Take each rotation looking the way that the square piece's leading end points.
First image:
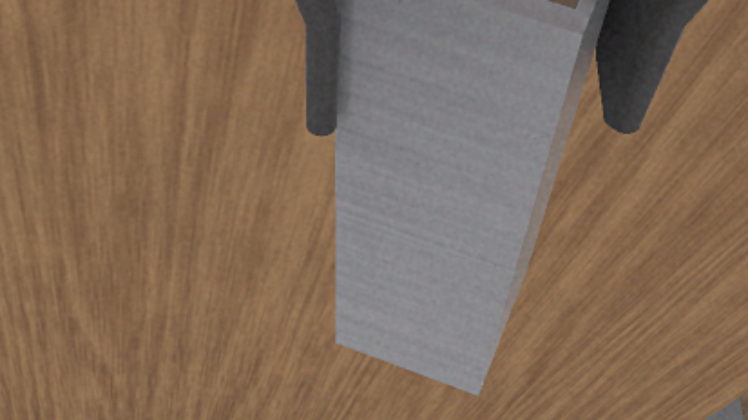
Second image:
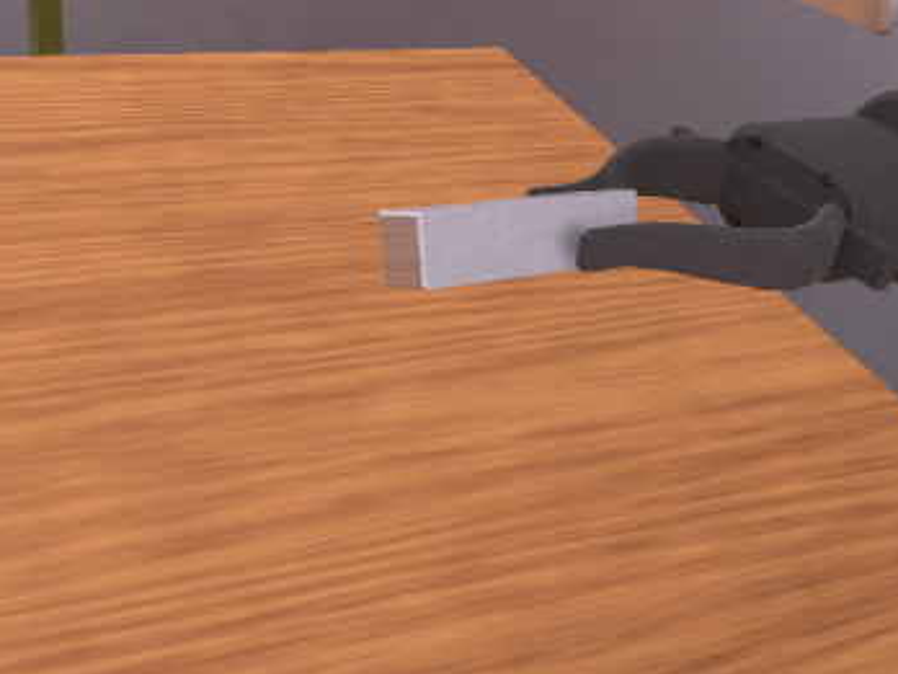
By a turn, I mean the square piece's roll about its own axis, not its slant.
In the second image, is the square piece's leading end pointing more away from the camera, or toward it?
Toward
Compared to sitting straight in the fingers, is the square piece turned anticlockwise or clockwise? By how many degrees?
23° clockwise
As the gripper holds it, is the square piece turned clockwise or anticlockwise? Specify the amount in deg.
23° clockwise
